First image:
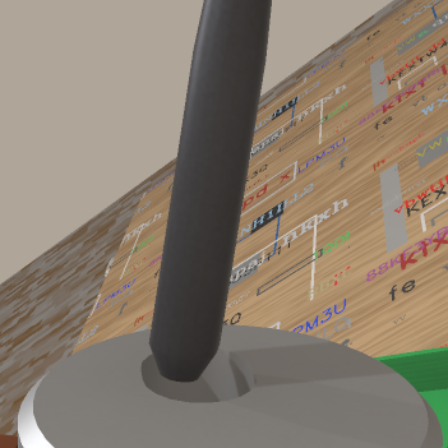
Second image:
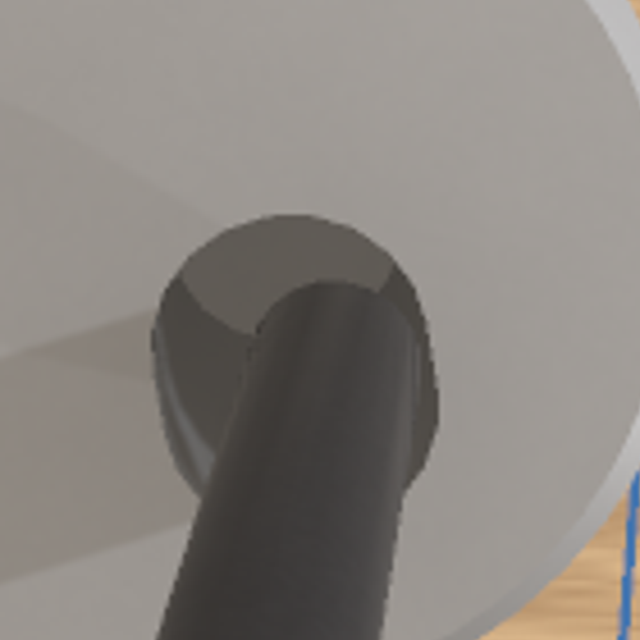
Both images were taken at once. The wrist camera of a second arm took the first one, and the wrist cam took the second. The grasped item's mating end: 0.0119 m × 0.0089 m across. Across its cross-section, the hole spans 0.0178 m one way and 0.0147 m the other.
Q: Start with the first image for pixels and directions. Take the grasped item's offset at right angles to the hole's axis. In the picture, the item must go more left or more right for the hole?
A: More right
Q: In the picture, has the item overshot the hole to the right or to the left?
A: It has overshot to the left.
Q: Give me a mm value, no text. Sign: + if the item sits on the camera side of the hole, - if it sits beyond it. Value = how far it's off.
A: 0.7
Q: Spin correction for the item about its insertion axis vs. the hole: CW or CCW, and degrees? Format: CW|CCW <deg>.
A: CCW 16
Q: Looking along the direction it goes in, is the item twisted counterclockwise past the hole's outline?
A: No.
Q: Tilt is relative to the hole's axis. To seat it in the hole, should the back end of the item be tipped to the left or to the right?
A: left
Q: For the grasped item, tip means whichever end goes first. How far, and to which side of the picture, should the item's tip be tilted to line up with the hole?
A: 7° to the right
